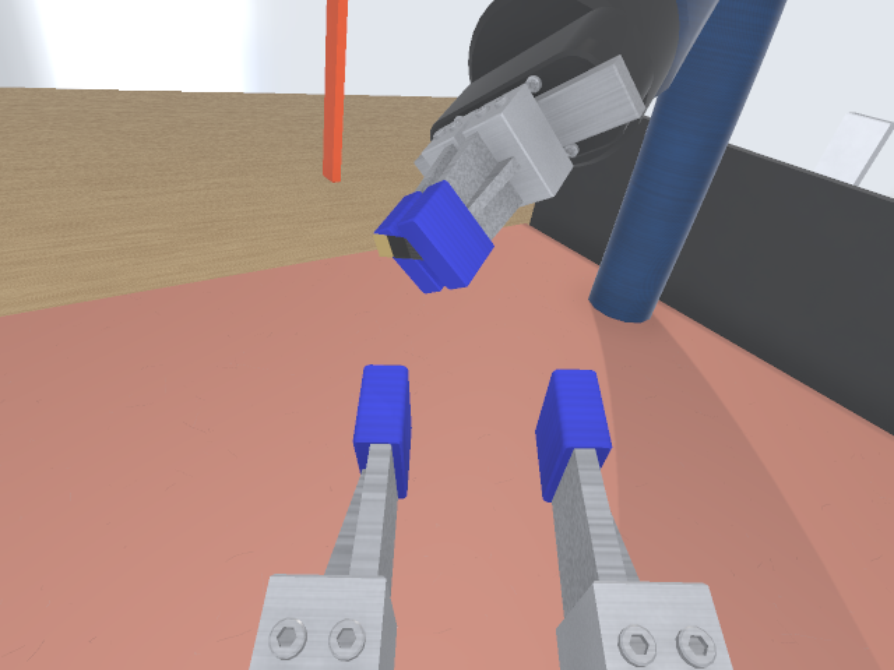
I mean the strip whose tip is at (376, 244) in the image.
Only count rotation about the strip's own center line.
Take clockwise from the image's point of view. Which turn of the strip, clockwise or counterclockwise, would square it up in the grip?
clockwise

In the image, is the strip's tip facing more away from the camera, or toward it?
toward
